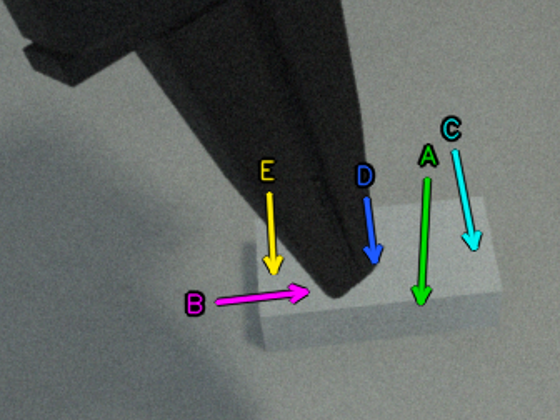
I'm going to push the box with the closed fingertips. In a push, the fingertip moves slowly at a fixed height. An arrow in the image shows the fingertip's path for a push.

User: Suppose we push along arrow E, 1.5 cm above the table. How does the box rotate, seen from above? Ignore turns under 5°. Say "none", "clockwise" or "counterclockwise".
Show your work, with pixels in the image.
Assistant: The push goes from (269, 194) to (273, 271).
In the image, it goes mostly down.
The center of mass is at (376, 272).
The push's line passes left of the center of mass.
Pushing down, left of the center of mass, turns it counterclockwise.
Answer: counterclockwise
